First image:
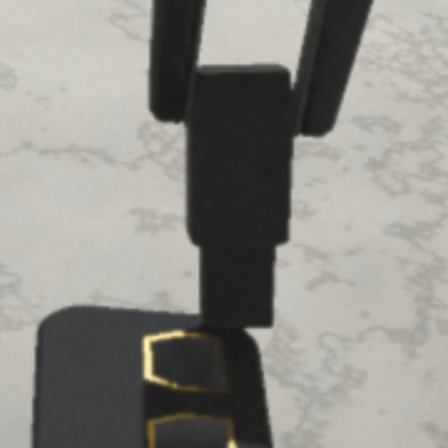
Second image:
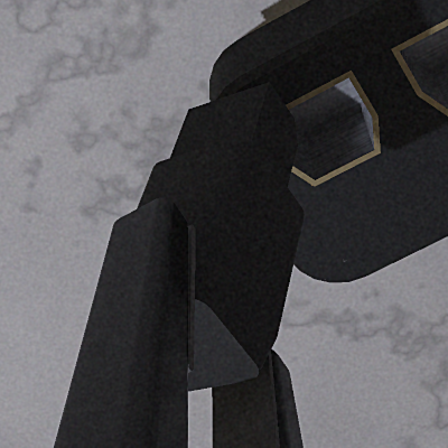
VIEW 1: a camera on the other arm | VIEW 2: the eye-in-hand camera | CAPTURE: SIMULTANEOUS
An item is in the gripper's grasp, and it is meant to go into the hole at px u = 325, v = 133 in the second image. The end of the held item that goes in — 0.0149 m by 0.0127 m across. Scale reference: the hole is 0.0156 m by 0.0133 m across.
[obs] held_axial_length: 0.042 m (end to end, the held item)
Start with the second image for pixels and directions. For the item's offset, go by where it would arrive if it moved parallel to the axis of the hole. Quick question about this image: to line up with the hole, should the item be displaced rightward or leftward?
It should be displaced rightward.

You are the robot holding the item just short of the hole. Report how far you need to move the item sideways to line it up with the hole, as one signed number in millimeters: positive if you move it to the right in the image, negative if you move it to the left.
+12 mm

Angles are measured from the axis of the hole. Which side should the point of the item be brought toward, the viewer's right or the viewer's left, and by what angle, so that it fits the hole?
The viewer's left, 16°

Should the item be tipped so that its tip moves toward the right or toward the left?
Its tip should move toward the left.

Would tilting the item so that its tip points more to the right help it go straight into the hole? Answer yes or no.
no

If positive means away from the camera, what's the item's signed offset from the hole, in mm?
-6 mm

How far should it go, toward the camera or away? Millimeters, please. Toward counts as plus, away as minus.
-6 mm

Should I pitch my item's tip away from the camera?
Yes.

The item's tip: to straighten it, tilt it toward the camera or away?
Away, by 14°.
